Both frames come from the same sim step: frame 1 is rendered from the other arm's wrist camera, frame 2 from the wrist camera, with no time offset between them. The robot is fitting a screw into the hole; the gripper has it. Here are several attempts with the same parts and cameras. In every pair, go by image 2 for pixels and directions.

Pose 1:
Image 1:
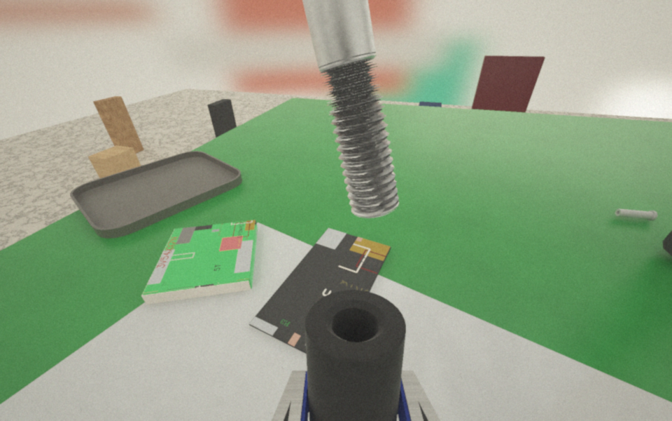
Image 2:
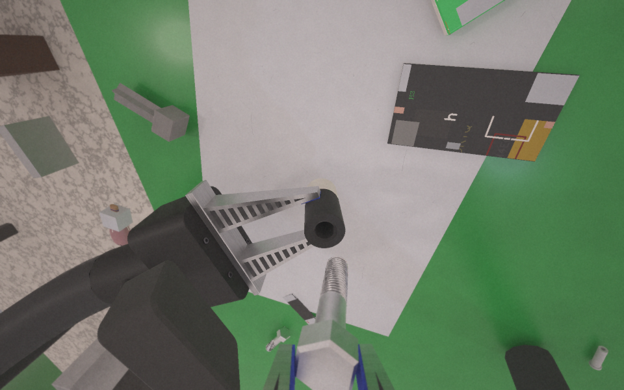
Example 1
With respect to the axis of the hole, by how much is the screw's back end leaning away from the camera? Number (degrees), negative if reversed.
-12
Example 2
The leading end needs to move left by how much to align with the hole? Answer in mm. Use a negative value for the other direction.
4.9
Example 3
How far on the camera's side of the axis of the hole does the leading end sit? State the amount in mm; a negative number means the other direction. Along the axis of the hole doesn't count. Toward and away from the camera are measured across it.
-3.3
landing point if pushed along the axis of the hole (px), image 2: [332, 235]

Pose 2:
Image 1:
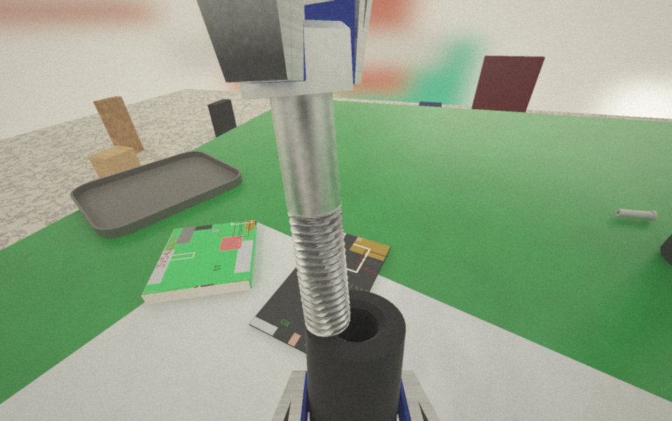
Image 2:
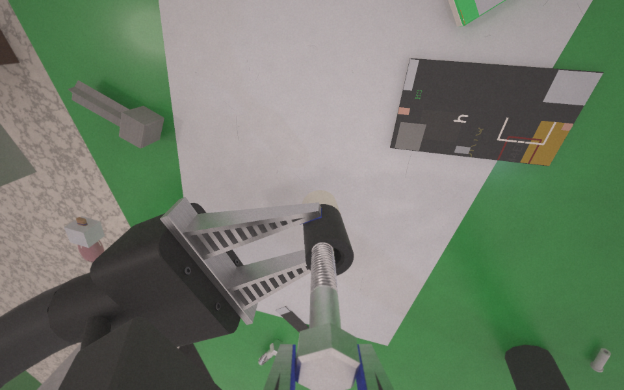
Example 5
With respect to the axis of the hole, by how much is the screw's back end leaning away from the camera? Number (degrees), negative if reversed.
-4
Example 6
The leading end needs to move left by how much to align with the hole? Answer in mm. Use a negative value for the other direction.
-3.1
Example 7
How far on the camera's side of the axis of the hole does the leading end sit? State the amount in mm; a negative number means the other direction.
6.6
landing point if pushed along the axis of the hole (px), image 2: [322, 250]
